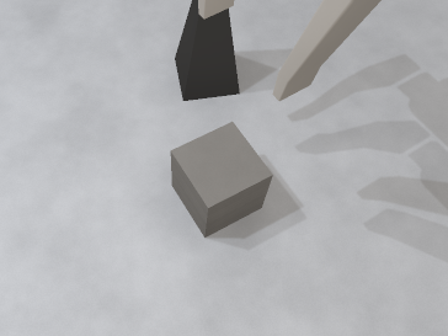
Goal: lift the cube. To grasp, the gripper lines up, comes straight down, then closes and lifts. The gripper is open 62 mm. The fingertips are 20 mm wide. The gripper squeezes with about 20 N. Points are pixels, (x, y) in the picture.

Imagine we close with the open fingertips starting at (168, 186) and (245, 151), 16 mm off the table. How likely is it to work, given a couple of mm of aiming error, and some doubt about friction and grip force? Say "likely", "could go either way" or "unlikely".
likely
